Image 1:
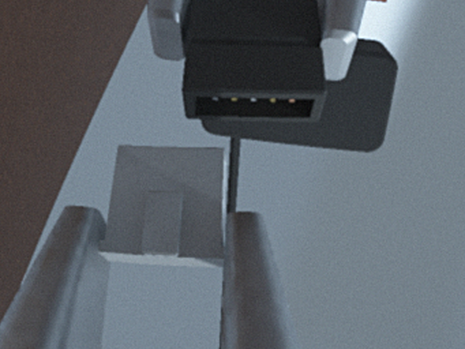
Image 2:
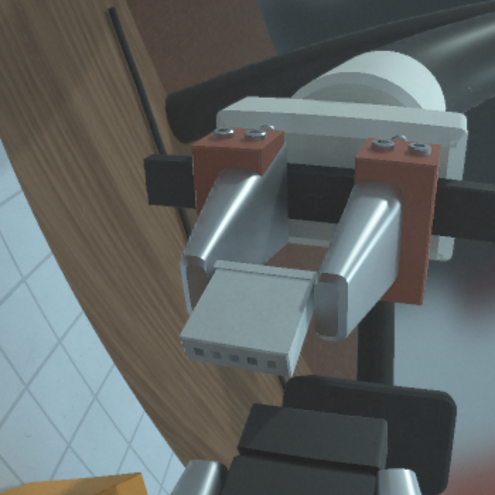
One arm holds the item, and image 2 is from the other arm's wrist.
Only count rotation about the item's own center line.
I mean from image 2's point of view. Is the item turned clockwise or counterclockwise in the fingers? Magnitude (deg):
0 degrees
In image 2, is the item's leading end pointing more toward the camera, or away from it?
Toward
